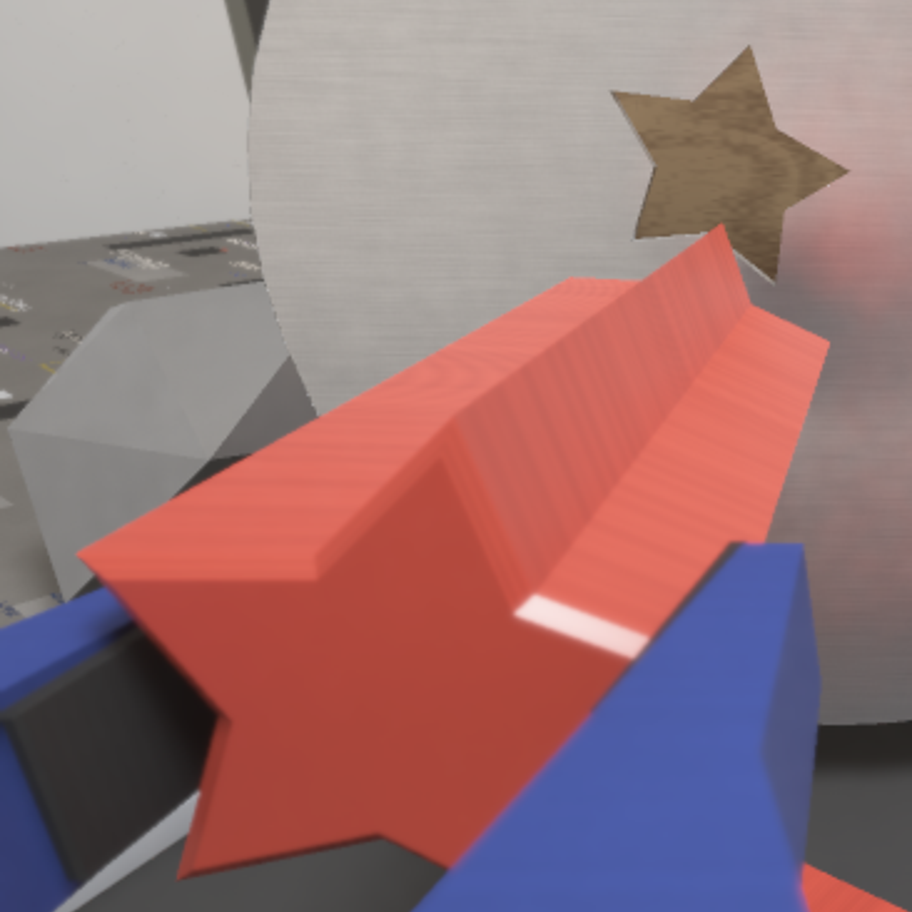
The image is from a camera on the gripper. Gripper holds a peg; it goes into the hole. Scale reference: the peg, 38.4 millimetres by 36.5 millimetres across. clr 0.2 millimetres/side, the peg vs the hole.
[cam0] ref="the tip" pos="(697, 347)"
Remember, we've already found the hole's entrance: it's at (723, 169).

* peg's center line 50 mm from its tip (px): (628, 430)
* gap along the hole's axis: 20 mm
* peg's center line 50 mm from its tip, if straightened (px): (560, 462)
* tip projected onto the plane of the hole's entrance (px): (734, 315)

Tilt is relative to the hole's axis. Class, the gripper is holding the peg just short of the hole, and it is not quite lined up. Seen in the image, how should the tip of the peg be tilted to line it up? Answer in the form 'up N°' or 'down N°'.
up 4°

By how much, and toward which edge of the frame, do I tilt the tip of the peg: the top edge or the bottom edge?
4° toward the top edge

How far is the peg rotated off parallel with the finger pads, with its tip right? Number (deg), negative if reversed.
-12

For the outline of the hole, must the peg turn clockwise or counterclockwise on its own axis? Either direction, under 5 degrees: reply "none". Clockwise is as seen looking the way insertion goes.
none

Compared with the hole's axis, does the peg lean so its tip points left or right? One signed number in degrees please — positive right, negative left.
-9

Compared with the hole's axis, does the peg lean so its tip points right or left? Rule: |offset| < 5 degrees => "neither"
left

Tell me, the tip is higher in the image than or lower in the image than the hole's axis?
lower

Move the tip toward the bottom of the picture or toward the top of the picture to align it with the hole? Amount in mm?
up, 25 mm
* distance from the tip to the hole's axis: 25 mm
